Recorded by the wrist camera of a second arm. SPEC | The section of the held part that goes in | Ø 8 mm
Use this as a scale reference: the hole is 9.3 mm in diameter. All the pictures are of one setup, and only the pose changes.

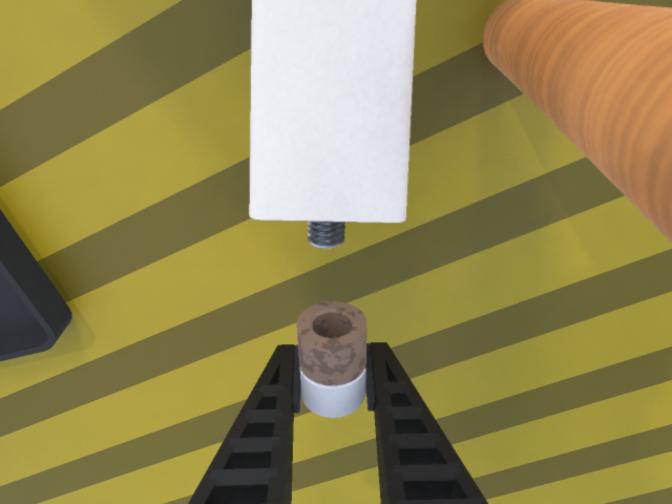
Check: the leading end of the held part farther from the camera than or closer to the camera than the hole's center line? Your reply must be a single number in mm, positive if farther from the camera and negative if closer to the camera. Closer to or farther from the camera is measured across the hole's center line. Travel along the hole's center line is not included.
-1.2
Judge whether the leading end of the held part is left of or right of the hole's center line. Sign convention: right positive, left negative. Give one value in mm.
-0.8
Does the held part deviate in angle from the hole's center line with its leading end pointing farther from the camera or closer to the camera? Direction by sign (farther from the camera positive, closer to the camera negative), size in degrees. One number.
-3
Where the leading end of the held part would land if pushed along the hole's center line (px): (328, 326)
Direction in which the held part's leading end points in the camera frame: [-0.03, 0.88, 0.47]
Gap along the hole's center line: 23.3 mm

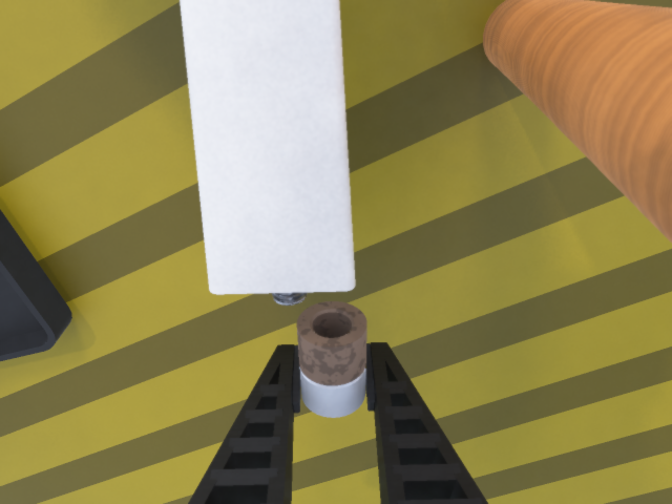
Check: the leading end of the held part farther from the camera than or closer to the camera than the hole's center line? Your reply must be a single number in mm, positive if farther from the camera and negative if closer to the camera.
-1.3
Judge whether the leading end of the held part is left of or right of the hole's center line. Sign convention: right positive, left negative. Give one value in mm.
-9.3
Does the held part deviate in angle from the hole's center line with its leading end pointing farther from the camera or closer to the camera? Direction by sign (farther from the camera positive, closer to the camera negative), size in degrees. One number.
0
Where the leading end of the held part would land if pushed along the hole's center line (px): (292, 328)
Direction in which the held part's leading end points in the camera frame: [0.02, 0.86, 0.52]
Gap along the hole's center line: 9.6 mm

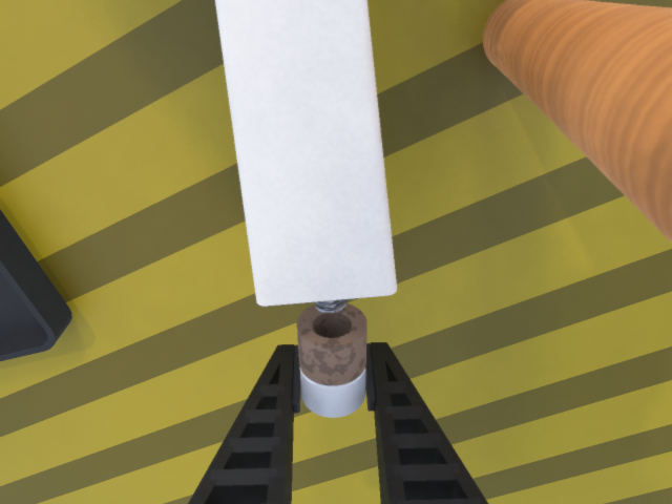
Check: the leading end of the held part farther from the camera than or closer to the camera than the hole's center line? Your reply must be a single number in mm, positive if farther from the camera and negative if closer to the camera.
-0.2
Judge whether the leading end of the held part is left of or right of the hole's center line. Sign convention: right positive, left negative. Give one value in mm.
-0.1
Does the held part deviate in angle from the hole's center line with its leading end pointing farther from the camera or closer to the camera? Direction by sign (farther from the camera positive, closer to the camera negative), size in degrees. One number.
-1
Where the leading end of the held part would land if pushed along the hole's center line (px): (331, 323)
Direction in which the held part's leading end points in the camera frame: [0.10, 0.86, 0.50]
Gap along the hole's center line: 6.0 mm

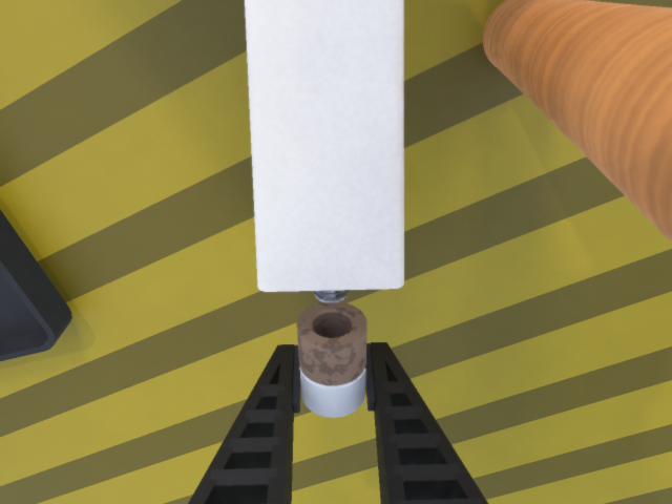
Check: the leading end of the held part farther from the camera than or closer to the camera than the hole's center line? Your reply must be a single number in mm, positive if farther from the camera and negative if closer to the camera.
-1.8
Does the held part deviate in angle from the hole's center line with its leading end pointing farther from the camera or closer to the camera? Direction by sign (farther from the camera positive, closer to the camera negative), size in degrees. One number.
0
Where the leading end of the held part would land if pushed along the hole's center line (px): (331, 327)
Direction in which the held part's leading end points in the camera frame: [0.02, 0.86, 0.52]
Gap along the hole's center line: 10.0 mm

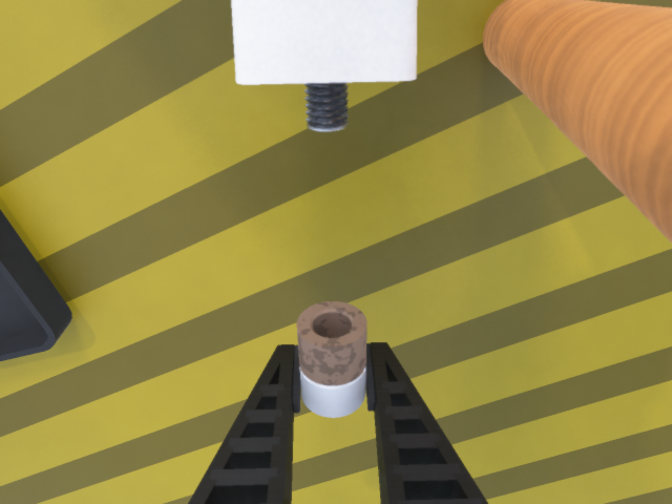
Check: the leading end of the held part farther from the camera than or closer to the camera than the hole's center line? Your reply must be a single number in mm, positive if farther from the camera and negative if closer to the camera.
0.0
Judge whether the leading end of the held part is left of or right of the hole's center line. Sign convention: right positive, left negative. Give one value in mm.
0.0
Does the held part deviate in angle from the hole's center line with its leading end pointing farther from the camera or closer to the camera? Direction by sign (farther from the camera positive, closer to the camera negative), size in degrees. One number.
0
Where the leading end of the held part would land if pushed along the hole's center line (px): (331, 322)
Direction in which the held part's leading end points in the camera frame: [0.02, 0.86, 0.52]
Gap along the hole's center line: 47.4 mm

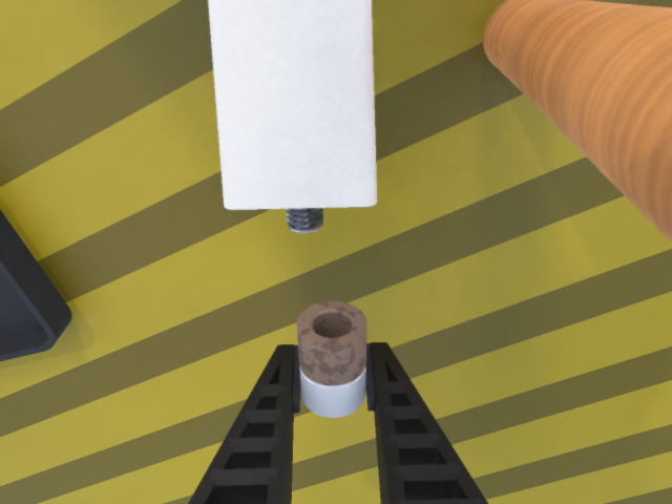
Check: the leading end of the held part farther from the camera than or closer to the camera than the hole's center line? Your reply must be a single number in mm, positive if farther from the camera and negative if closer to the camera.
2.6
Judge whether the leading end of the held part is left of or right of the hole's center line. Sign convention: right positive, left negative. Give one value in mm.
-5.1
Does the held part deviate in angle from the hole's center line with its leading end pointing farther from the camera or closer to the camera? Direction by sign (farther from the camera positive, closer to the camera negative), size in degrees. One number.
0
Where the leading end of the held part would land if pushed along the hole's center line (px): (310, 316)
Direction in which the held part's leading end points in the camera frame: [0.02, 0.86, 0.52]
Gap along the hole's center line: 25.1 mm

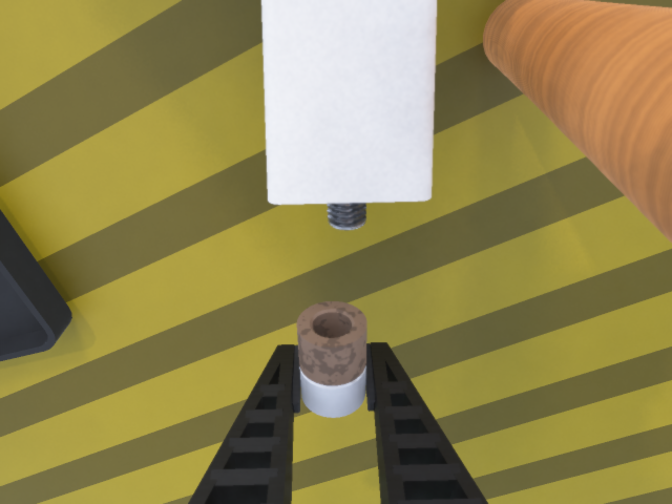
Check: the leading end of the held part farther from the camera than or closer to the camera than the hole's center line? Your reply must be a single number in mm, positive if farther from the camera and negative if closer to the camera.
-2.3
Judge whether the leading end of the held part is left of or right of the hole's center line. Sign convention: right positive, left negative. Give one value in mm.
3.6
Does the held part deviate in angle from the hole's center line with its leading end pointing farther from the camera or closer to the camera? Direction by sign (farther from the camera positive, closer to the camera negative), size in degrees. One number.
0
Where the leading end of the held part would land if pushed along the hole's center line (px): (347, 329)
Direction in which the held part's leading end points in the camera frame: [0.02, 0.86, 0.52]
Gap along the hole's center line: 28.3 mm

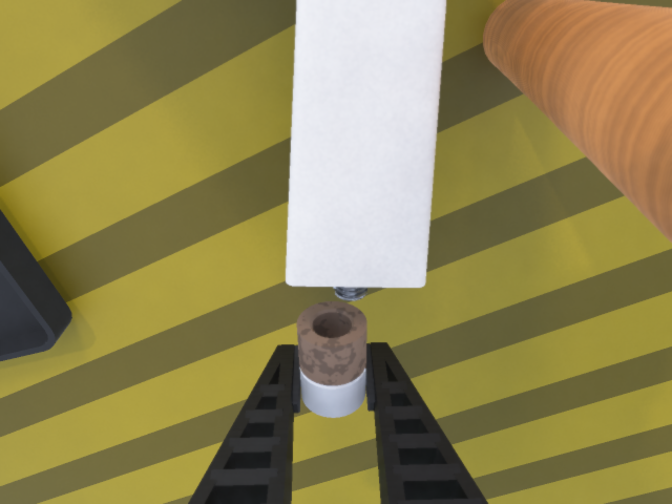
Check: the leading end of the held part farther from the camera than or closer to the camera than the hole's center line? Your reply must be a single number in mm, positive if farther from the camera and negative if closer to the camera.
1.7
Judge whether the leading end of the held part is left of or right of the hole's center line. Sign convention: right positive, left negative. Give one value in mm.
4.3
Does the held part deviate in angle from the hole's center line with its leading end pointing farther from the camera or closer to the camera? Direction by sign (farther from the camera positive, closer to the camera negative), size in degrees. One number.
-1
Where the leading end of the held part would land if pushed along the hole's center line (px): (350, 317)
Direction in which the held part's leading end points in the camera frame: [-0.03, 0.86, 0.50]
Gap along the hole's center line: 7.8 mm
